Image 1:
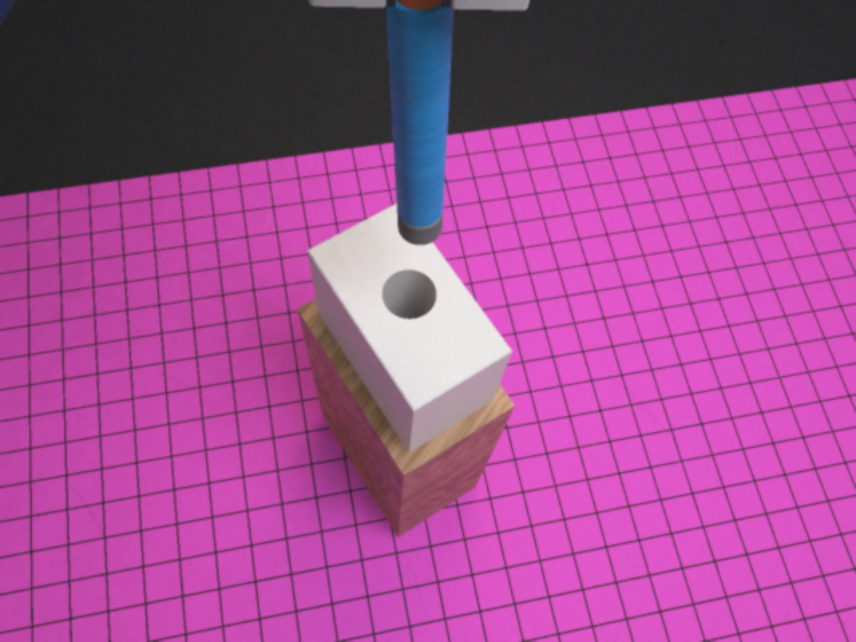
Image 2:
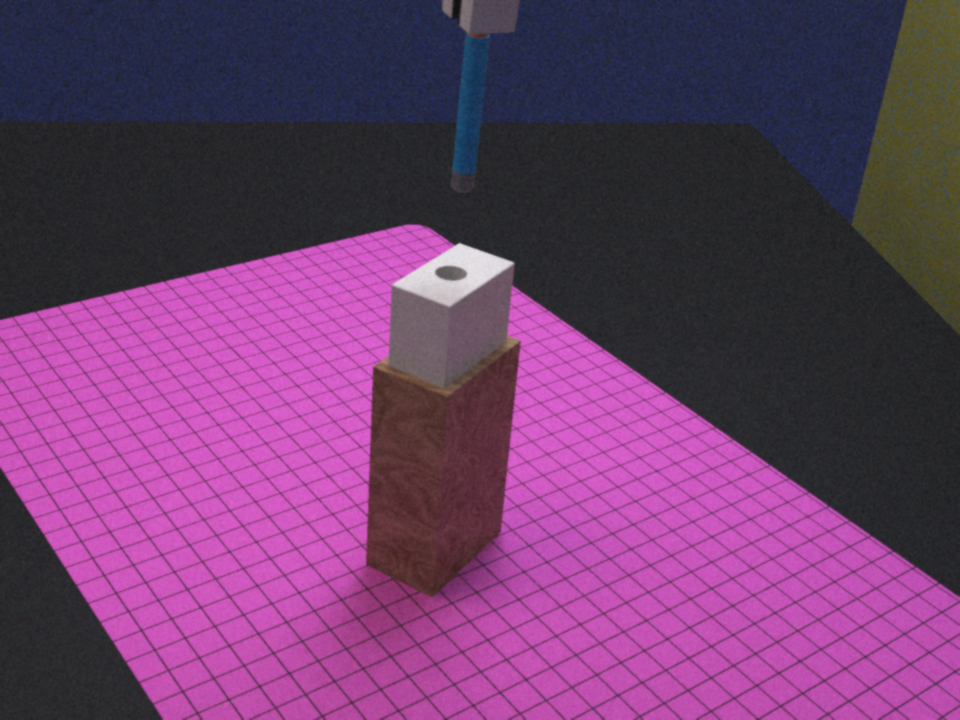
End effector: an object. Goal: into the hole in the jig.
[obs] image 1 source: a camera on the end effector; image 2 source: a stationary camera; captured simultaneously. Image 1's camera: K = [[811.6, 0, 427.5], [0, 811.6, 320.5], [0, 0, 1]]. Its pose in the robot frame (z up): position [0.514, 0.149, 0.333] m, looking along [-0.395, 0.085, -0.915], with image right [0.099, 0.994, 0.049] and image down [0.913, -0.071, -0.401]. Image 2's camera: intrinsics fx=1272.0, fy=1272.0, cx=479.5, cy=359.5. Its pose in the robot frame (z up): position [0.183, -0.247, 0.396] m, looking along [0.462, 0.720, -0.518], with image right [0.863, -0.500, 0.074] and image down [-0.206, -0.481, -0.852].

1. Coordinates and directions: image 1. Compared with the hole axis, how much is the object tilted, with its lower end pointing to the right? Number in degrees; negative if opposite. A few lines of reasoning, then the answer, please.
Lower end at x=420, y=228
50 mm back along its center line: x=420, y=62
If it were straight, that would be at x=433, y=59
The difference has a component of 13.3 px to the left
At about 6.67 px/mm, that's 13.3 / 6.67 = 2.0 mm
Its tail end leans asin(2.0 / 50) = 2° that way, so its lower end points to the right
Answer: +2
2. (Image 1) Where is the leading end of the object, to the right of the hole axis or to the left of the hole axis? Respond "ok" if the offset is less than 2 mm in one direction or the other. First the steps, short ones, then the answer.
Lower end at x=420, y=228, hole at x=409, y=294
Gap along the axis ≈ 37.6 mm
Pushed straight in, it lands at x=414, y=304
Its miss has a component of 5.4 px to the right
Scale that way ≈ 4.01 px/mm
Offset = 5.4 / 4.01 = 1.3 mm
Answer: ok
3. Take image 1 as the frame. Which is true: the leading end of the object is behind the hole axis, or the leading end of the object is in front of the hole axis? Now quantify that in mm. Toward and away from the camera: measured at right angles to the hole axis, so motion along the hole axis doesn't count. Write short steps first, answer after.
Image 1: lower end at x=420, y=228, hole at x=409, y=294
Image 2: lower end at x=462, y=188, hole at x=451, y=273
Let g be the gap along the axis, d the offset away from image 1's camera, and s the offset to the right in image 1
s ≈ 1.3 mm
In image 1 it looks 13.7 mm out along the axis: 0.43 g + 0.9 d - 0.01 s = 13.7
In image 2 it looks 34.5 mm out along the axis: 0.89 g - 0.17 d + 0.43 s = 34.5
Solving: g = 37.6 mm, d = -2.7 mm
Answer: 2.7 mm in front
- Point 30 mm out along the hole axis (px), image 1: x=413, y=234
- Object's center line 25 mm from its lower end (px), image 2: x=467, y=131
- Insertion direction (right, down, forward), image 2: [-0.07, 0.85, 0.52]
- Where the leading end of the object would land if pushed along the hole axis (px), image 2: x=456, y=270
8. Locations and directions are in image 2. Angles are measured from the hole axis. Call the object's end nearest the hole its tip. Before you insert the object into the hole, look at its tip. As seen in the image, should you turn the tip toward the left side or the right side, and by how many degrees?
The right side, 2 degrees
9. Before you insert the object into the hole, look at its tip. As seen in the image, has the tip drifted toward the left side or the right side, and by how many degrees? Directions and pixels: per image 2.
The left side, 2 degrees
